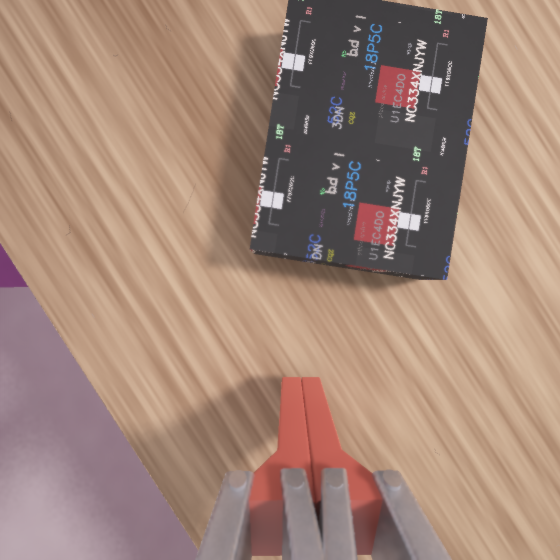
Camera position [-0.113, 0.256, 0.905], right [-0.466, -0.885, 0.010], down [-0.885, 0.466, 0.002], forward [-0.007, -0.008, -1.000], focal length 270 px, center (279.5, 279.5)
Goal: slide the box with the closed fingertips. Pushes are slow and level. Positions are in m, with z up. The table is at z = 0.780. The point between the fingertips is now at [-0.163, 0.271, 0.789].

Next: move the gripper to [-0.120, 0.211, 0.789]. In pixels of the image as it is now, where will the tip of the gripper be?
[376, 244]

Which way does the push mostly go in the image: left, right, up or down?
up

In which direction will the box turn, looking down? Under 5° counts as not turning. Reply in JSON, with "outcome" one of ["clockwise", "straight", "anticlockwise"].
{"outcome": "anticlockwise"}
